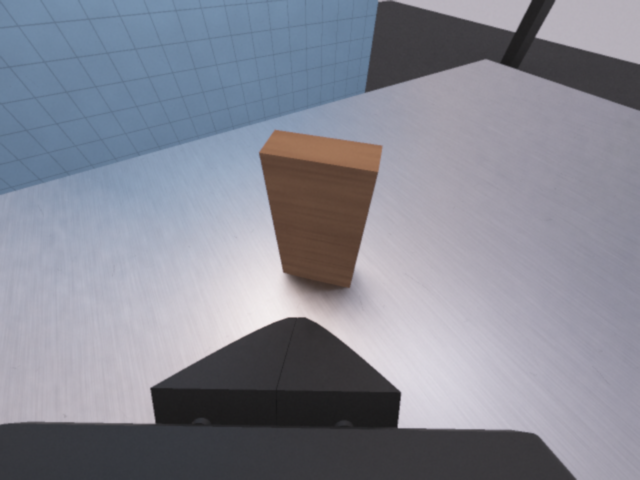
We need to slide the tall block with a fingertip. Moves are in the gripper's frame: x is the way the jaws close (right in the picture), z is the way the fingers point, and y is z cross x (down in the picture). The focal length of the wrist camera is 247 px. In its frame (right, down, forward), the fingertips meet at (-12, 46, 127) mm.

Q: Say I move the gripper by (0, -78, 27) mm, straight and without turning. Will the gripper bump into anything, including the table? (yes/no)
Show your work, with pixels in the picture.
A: Path of the gripper's tip: (297, 330) to (301, 174)
Height above the table: 15 mm to 58 mm
After 40 mm, a finger hits the tall block at (307, 238).
Answer: yes

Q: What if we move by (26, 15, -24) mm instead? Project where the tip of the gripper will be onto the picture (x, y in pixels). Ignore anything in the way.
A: (352, 394)
